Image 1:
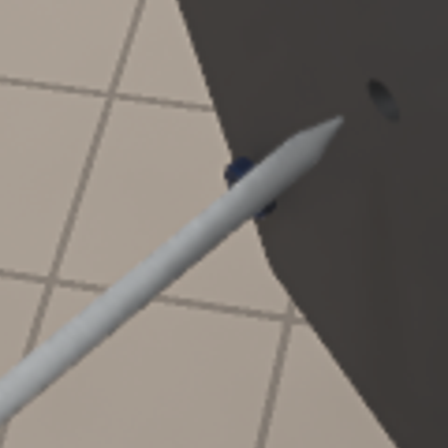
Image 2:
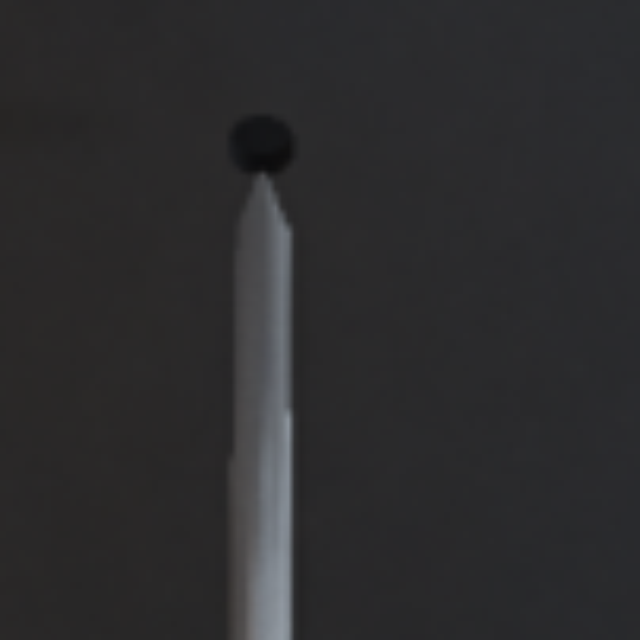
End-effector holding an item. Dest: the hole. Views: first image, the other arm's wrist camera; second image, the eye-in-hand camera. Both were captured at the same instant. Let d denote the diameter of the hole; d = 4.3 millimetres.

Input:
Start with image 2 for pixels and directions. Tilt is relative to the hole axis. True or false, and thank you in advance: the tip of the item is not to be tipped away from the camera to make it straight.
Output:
False

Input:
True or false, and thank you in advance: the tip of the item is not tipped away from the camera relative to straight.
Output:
True

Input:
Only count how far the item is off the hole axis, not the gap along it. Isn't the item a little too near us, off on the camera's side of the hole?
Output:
Yes

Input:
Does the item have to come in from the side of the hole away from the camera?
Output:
No
